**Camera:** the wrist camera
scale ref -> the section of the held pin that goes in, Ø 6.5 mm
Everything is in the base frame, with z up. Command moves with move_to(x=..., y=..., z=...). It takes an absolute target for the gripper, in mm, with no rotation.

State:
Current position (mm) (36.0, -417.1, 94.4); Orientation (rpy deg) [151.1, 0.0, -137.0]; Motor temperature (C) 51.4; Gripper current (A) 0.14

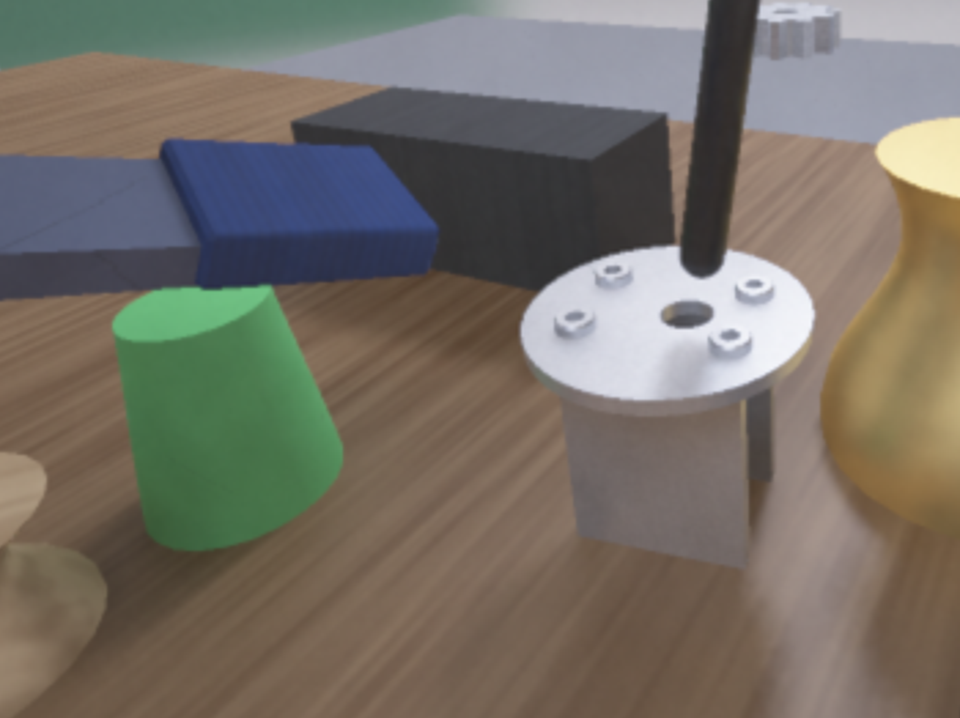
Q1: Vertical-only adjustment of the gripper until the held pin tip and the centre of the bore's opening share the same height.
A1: move_to(x=36.0, y=-417.1, z=87.1)
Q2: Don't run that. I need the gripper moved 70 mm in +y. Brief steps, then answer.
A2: Now at (36.0, -417.1, 94.4)
Move by (0.0, 70.0, 0.0)
x: 36.0 + 0.0 = 36.0
y: -417.1 + 70.0 = -347.1
z: 94.4 + 0.0 = 94.4
So: move_to(x=36.0, y=-347.1, z=94.4)
